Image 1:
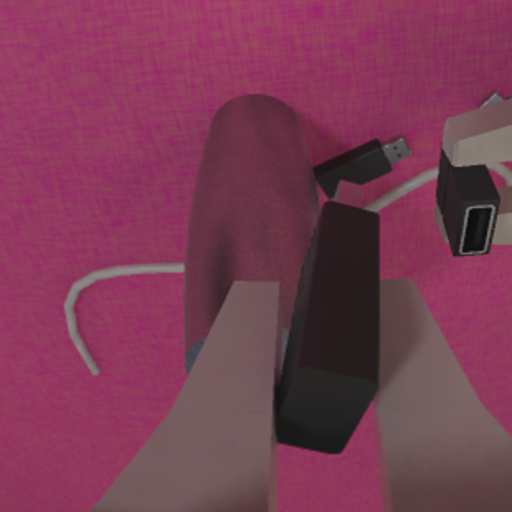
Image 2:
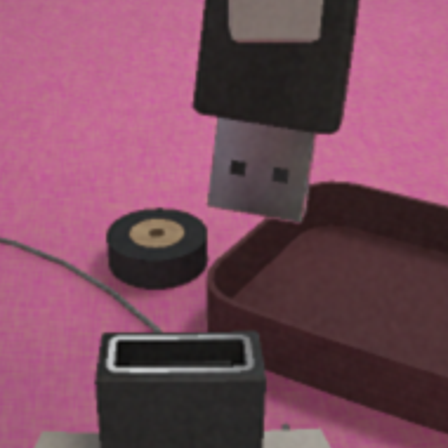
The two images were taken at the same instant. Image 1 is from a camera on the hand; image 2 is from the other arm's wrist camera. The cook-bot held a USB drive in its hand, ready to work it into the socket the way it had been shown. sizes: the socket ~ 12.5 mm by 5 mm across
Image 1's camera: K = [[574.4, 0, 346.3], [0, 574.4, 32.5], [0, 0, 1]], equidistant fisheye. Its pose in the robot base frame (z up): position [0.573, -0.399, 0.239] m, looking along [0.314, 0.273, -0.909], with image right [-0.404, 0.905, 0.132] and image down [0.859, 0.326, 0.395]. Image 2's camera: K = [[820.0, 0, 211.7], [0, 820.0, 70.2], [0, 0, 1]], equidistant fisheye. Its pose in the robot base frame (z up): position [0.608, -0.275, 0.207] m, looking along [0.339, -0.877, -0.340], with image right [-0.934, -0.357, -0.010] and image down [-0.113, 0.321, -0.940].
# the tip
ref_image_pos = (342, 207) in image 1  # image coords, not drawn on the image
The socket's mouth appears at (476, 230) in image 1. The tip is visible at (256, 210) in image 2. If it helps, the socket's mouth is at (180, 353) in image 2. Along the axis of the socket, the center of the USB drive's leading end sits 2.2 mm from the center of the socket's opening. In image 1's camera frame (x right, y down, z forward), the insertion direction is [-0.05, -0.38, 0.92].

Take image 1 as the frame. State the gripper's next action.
Tilt the USB drive's back end 4 degrees right and 8 degrees to the far side, pivoting on its tip. Twist it 16 degrees counterclockwise, as seen from its back end. Shift the USB drive 25 mm right and 16 mm to the far side. Then guide it straight in.

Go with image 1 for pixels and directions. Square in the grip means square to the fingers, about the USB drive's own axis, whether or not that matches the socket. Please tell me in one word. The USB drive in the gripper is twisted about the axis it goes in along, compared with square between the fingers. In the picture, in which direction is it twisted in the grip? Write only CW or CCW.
CW

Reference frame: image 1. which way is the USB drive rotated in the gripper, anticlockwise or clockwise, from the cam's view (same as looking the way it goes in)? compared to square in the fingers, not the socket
clockwise

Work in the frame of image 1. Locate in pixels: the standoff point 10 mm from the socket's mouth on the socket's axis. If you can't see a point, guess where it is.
(488, 263)

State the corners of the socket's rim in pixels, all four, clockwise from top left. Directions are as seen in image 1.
(469, 208), (492, 206), (483, 250), (461, 252)

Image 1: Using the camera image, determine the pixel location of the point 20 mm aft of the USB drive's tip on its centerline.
(336, 274)

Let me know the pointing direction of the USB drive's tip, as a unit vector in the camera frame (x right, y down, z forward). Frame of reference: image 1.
[0.05, -0.27, 0.96]

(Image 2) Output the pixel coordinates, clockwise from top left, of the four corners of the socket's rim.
(116, 339), (243, 338), (247, 367), (113, 368)

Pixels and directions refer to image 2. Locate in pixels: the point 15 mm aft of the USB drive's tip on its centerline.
(272, 93)

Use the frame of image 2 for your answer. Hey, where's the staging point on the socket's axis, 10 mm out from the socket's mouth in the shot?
(179, 262)

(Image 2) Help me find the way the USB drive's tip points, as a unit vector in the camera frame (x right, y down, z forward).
[-0.12, 0.98, 0.16]

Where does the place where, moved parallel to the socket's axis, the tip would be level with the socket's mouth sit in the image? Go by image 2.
(255, 226)

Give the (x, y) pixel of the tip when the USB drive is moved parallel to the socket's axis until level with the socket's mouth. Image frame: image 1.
(342, 200)
